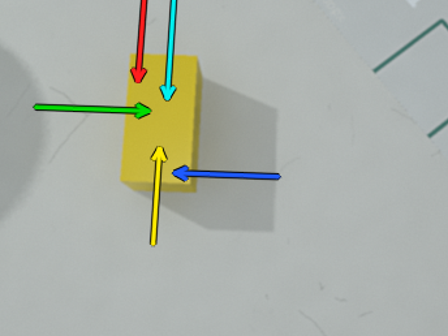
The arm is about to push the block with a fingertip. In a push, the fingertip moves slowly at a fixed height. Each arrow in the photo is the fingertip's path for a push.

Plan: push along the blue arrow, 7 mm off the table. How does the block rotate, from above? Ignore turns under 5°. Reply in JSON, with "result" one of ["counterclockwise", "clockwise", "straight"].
{"result": "clockwise"}
